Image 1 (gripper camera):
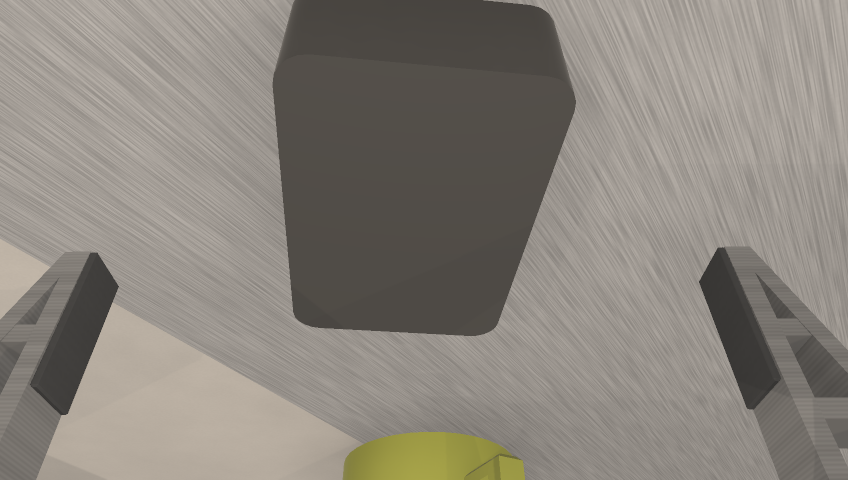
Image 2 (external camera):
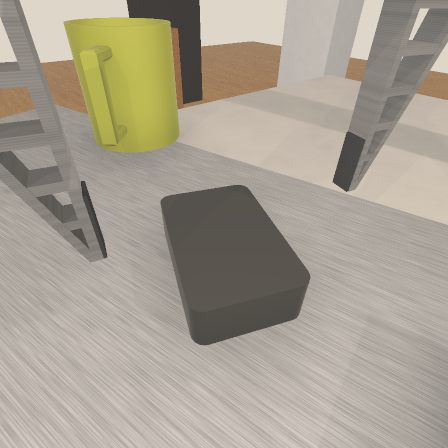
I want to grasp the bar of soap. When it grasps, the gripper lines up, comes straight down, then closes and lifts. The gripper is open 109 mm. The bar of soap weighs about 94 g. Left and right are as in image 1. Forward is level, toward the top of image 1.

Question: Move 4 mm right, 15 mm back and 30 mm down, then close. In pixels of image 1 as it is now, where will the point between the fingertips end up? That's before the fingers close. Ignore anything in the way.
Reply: [426, 205]

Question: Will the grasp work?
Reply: Yes.

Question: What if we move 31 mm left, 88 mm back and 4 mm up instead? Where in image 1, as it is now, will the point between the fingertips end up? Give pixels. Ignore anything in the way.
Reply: [305, 471]

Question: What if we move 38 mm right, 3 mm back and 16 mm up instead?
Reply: [632, 349]
